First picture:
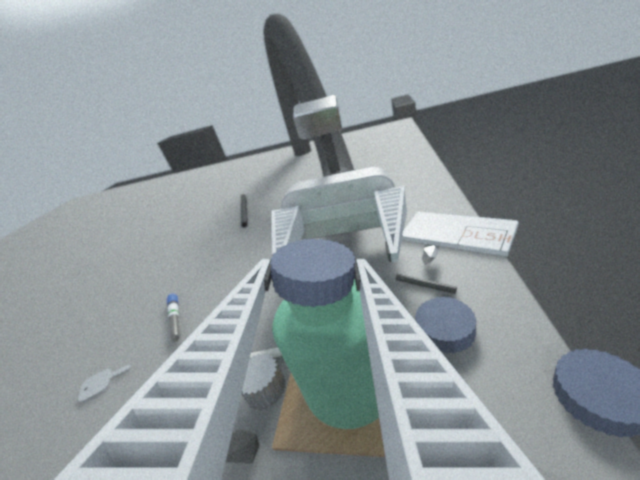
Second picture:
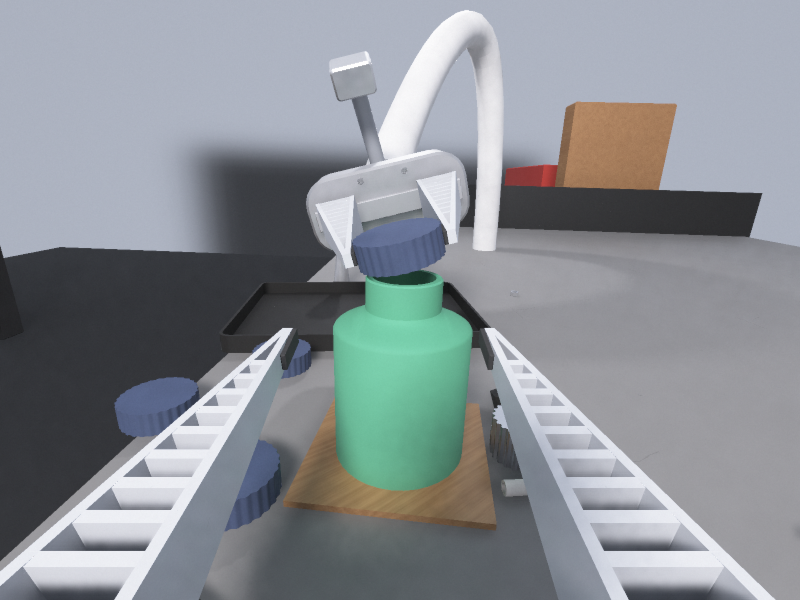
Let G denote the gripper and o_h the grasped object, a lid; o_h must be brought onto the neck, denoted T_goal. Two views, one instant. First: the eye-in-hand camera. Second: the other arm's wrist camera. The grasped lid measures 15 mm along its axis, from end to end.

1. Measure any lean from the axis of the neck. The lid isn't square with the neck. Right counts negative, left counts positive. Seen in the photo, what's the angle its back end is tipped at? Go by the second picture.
14°
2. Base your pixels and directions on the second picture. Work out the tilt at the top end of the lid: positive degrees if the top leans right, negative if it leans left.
-14°
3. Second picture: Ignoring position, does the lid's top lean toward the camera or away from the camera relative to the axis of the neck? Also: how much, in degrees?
7 degrees toward
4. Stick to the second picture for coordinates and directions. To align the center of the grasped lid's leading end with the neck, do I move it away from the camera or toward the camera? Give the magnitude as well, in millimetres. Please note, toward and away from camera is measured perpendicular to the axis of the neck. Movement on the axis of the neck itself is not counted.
7.4 mm toward
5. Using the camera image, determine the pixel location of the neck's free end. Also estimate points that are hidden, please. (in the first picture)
[315, 281]
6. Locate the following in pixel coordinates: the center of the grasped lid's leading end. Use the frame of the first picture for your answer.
[313, 280]
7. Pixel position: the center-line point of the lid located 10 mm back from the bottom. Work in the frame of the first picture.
[313, 265]
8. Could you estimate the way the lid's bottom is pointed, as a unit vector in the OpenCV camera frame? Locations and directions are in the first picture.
[0.00, 0.90, 0.44]
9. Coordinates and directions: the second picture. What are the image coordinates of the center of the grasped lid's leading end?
[402, 259]
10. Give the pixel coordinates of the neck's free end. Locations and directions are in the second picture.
[404, 276]
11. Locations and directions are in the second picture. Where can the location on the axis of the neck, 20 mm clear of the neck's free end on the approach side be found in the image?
[405, 236]
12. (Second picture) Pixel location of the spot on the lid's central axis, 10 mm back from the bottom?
[397, 240]
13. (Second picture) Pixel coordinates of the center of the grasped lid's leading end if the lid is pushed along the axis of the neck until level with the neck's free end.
[401, 273]
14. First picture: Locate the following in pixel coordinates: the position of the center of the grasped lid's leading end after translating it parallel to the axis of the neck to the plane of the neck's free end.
[316, 290]
